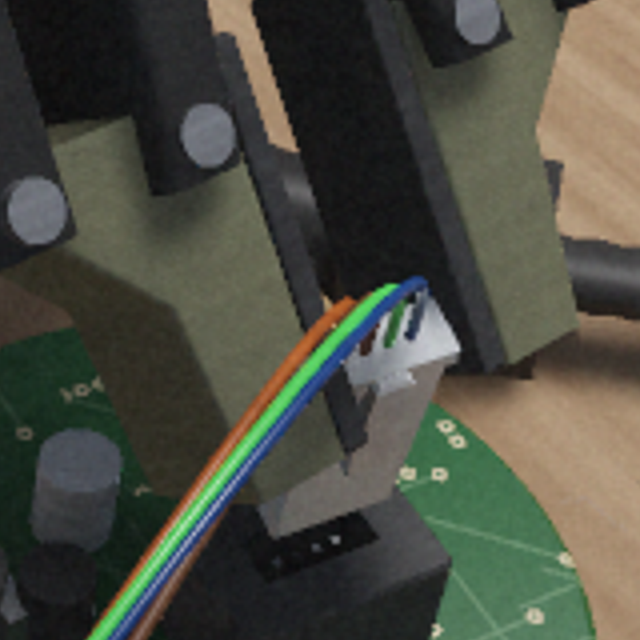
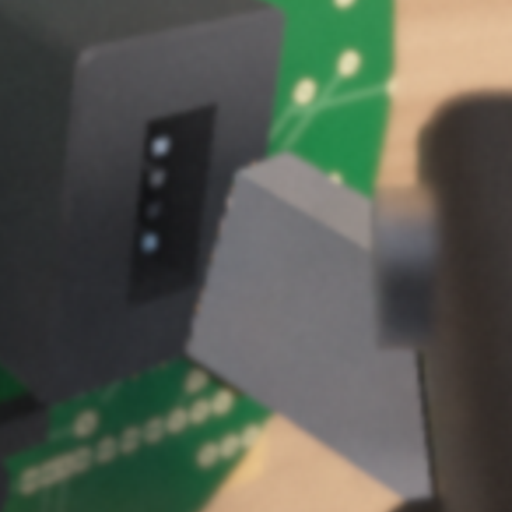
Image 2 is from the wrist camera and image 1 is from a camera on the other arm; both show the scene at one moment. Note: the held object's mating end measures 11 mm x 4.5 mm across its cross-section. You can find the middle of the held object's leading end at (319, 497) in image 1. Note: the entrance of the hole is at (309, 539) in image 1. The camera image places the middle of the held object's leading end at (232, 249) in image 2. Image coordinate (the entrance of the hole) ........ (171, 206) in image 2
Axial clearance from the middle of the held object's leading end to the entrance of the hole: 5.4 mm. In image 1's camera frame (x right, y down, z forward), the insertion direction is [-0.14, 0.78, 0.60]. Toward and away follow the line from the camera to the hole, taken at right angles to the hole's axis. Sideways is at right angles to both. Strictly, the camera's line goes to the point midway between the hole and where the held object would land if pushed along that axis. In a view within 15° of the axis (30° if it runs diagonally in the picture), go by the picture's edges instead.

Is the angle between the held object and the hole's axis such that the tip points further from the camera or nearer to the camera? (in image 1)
further
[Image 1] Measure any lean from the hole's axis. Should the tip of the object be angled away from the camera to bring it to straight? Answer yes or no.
no
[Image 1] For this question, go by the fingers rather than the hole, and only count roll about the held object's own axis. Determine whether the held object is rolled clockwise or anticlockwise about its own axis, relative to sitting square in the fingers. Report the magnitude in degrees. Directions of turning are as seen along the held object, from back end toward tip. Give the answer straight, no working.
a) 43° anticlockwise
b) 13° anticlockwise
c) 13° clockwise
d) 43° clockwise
c
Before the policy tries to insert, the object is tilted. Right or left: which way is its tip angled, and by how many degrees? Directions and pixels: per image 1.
Left, 3 degrees
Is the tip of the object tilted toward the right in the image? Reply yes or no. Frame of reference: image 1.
no
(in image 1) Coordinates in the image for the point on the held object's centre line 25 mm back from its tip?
(374, 352)
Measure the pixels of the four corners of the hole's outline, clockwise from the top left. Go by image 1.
(237, 540), (349, 497), (380, 539), (267, 583)
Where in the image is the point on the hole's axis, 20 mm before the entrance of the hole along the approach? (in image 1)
(347, 379)
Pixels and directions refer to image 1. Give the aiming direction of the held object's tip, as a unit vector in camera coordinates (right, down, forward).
[-0.15, 0.61, 0.78]
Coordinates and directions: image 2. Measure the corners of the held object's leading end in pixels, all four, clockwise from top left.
(233, 169), (282, 148), (232, 323), (183, 350)
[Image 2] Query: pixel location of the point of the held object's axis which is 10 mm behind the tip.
(384, 344)
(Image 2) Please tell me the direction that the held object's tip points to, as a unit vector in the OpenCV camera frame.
[-0.79, -0.36, 0.50]
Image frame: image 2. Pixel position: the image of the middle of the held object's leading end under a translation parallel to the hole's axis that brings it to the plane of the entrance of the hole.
(170, 205)
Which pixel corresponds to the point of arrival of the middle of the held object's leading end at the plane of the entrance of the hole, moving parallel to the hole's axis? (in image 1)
(309, 539)
